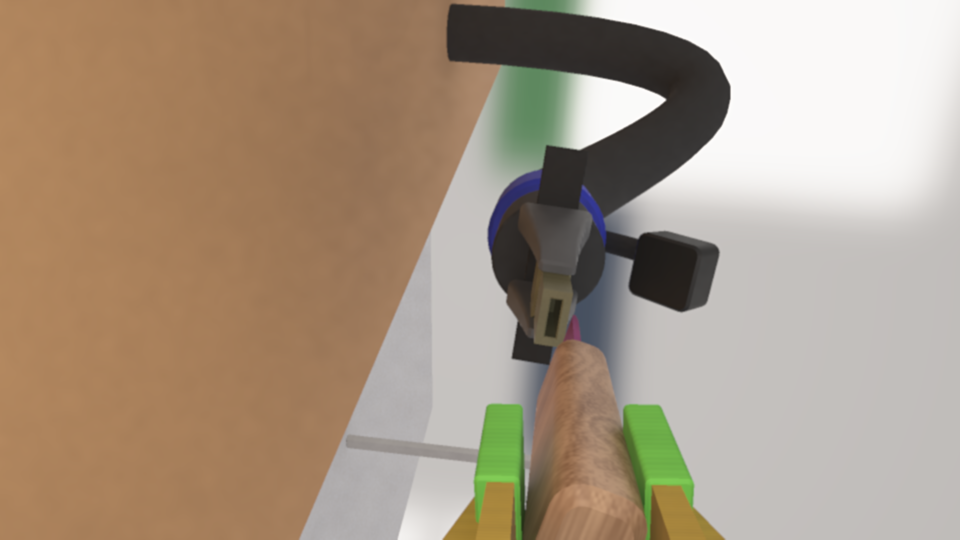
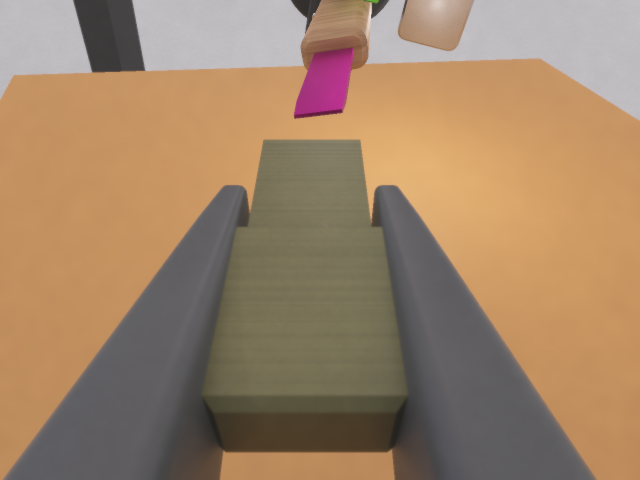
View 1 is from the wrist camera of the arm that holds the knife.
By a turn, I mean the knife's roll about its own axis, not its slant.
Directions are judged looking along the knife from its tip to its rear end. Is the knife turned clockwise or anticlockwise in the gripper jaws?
anticlockwise

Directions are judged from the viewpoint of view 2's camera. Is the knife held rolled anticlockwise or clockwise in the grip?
anticlockwise

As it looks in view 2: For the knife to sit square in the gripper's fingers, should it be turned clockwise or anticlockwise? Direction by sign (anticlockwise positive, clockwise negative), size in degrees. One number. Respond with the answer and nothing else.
-21

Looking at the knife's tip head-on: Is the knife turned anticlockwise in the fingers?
yes
